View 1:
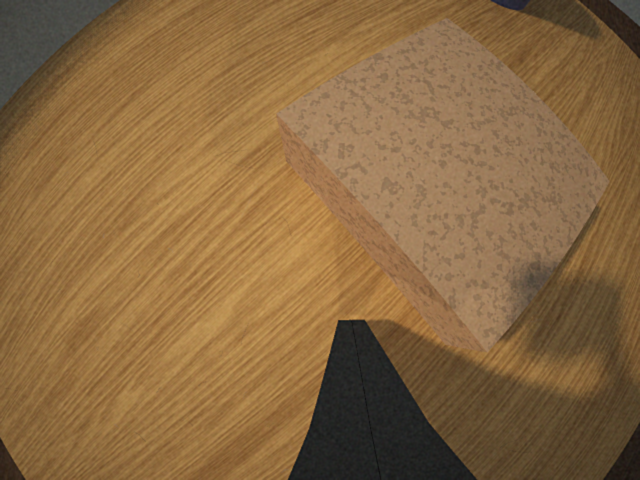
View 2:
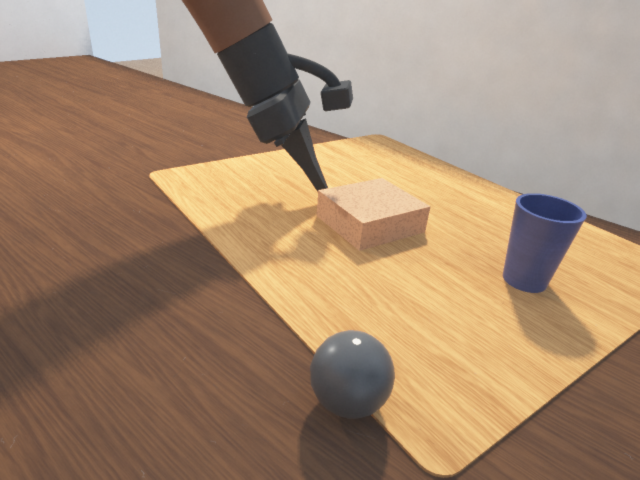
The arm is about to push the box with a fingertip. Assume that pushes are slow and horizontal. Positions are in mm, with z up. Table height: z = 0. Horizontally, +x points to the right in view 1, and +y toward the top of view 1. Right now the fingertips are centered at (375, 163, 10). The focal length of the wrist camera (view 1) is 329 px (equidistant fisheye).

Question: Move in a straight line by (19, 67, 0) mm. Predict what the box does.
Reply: It slides, and turns clockwise by about 25° (seen from above).

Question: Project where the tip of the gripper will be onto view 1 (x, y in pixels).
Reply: (393, 154)

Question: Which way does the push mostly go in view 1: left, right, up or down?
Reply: up

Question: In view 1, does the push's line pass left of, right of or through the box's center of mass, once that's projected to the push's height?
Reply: Left of it

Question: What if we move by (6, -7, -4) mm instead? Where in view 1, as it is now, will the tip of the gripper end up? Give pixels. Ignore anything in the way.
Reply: (366, 349)
